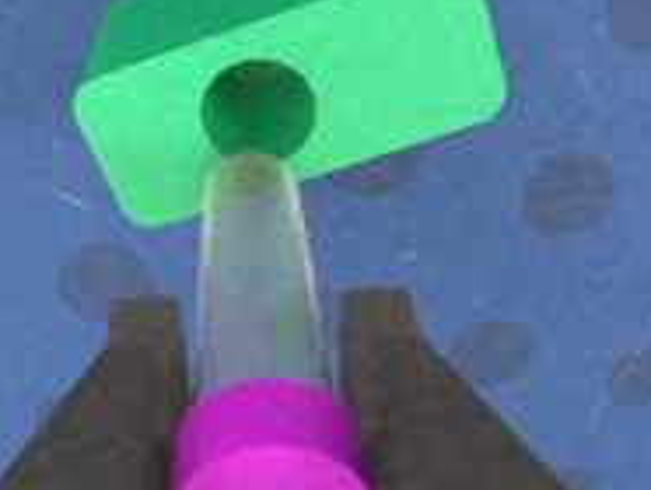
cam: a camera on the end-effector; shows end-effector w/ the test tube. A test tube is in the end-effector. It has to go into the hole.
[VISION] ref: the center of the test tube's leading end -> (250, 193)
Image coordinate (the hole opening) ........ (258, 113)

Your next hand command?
Tilt the test tube's rear end 8° away from the camera, pivoting on its leading end. Shift the test tube 2.0 mm right and 14.8 mm towards the camera. Then guide it straight in.
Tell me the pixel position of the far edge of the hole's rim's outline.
(260, 164)
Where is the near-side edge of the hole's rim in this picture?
(256, 58)
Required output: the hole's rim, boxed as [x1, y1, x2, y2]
[199, 58, 316, 164]
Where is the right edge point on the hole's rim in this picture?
(317, 110)
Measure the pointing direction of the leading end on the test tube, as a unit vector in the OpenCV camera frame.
[-0.05, -0.35, 0.93]
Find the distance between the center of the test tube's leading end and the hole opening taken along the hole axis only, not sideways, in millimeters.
2.3 mm
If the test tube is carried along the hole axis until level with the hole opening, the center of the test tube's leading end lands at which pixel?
(250, 187)
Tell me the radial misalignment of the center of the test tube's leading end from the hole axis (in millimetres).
14.9 mm
